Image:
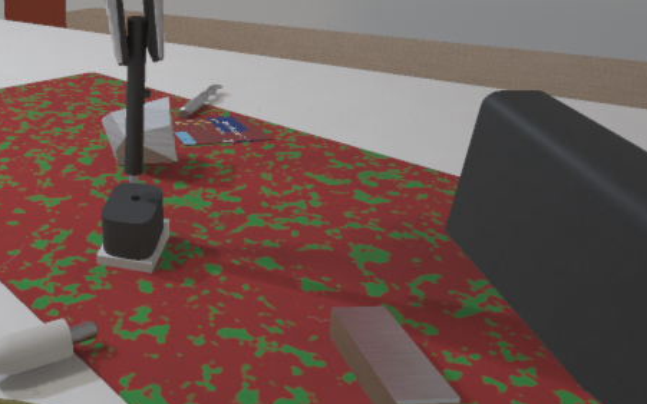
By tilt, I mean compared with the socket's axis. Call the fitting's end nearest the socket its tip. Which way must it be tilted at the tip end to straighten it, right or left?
right
